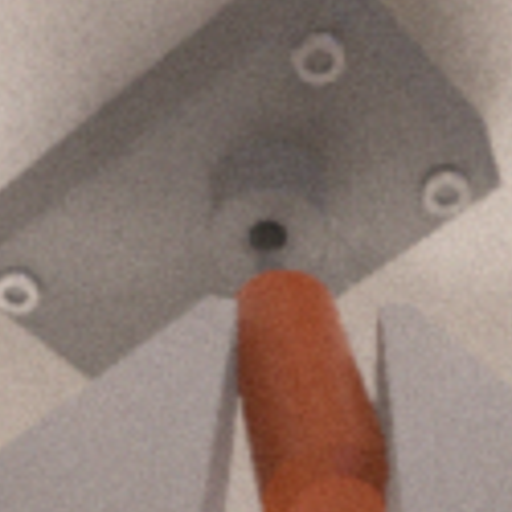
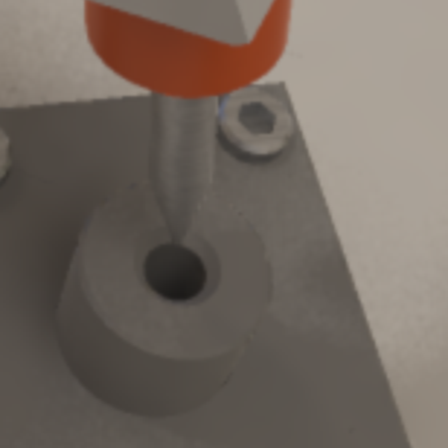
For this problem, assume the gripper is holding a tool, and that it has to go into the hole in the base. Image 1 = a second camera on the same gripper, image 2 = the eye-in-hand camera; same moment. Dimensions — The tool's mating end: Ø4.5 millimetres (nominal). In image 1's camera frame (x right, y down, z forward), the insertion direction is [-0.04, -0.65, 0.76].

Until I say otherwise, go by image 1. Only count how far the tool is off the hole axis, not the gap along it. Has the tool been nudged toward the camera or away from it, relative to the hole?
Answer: Toward it
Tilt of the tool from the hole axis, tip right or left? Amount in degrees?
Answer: Left, 5°
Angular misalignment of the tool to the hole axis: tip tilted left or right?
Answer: Left
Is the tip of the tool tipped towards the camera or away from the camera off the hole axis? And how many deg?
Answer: Away, 14°
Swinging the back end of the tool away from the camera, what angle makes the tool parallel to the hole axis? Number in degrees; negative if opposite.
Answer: 14
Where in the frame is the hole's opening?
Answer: (268, 241)
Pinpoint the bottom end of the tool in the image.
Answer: (263, 254)
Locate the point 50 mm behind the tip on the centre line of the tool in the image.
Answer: (319, 458)
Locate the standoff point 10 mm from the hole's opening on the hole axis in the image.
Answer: (270, 290)
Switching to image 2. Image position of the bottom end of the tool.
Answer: (177, 241)
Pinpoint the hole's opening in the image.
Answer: (177, 265)
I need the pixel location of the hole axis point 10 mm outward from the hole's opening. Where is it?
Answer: (210, 194)
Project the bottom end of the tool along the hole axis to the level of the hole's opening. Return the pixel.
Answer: (166, 267)
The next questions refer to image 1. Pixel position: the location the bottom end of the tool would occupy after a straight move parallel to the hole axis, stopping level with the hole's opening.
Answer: (262, 236)
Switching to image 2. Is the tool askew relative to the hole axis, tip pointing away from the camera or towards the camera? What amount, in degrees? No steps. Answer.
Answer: Towards, 6°
